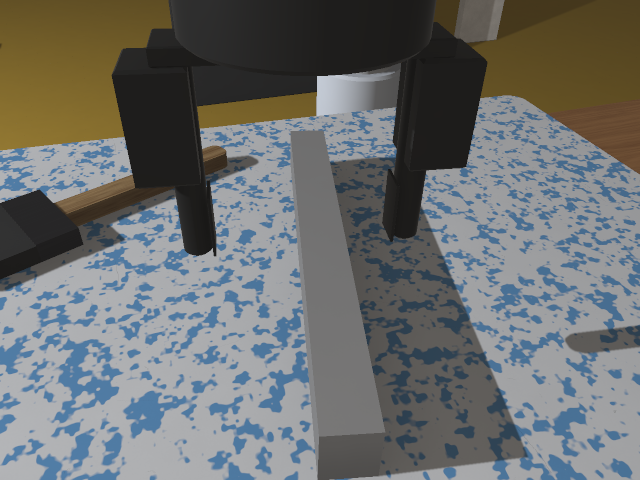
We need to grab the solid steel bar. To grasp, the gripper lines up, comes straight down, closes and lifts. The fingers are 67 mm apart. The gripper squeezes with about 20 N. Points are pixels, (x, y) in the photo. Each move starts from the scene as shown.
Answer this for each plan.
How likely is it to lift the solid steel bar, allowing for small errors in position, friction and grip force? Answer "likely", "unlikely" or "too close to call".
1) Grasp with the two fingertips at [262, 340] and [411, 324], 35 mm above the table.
unlikely
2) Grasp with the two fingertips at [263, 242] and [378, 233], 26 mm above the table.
too close to call
